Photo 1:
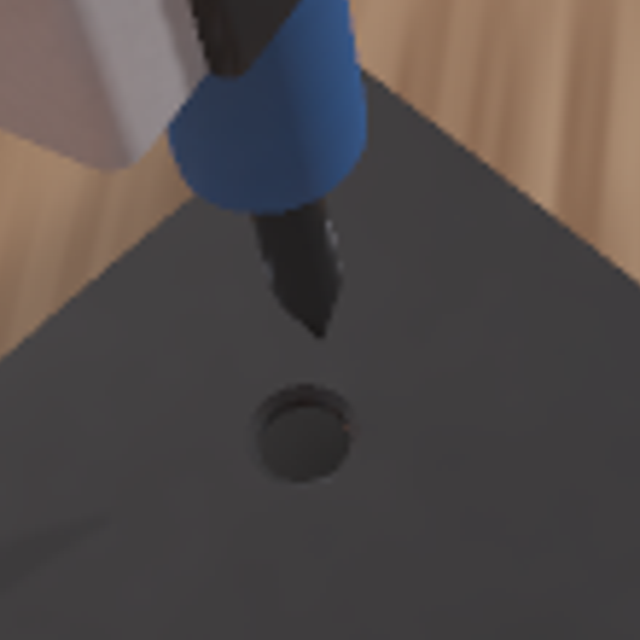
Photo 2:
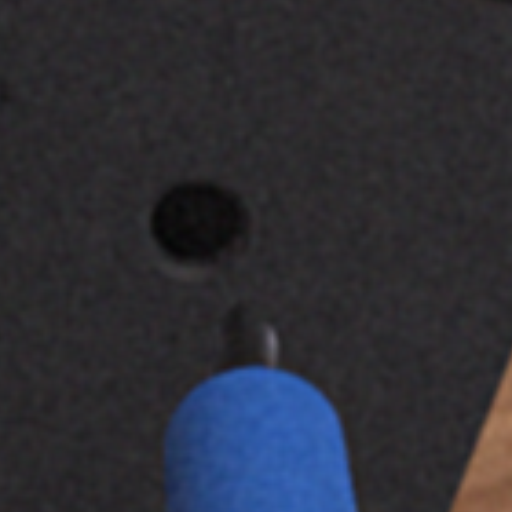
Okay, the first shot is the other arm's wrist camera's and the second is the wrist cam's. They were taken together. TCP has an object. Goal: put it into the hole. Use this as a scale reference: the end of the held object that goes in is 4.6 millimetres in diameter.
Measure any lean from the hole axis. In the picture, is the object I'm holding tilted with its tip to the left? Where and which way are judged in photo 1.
No
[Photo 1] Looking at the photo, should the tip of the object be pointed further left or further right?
It should be pointed further left.
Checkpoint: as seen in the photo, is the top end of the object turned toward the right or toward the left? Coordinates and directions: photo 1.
left
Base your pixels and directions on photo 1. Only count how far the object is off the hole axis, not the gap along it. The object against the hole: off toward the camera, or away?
away
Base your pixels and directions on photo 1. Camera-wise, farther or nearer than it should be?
Farther
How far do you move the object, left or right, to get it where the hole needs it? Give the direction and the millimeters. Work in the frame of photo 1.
2.3 mm left
